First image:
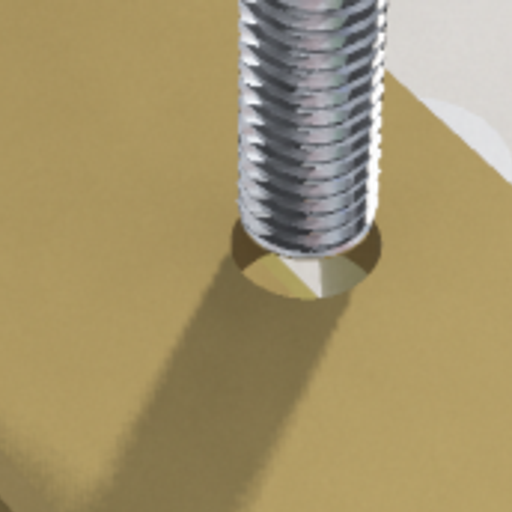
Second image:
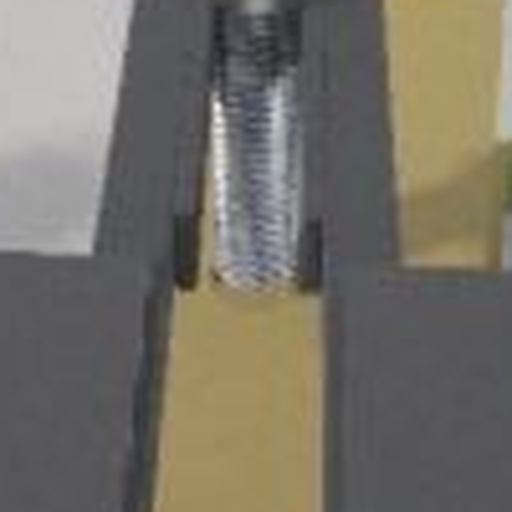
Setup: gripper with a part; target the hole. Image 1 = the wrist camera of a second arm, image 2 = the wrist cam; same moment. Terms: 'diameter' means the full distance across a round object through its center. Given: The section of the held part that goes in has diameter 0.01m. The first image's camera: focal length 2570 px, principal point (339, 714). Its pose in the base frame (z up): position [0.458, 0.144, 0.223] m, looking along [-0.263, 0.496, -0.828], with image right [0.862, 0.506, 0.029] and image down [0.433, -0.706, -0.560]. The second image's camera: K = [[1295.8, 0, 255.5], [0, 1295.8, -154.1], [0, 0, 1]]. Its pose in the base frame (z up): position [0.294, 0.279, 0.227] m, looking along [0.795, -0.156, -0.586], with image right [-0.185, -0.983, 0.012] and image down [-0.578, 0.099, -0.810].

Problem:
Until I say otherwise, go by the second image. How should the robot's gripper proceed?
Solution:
It's lined up and straight, so guide it straight in.
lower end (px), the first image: (306, 214)
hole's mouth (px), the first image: (306, 242)
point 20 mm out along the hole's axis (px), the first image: (311, 26)
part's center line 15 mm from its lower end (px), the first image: (311, 52)
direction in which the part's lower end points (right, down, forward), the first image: [-0.03, 0.56, 0.83]
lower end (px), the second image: (255, 260)
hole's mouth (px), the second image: (254, 274)
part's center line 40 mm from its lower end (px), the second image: (259, 23)
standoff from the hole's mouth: 3 mm
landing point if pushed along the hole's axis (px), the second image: (254, 274)
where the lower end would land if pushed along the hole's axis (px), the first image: (305, 242)

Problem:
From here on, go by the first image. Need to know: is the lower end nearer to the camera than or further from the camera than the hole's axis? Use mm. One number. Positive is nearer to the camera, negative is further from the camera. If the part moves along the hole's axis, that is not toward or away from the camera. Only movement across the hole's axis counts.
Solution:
0
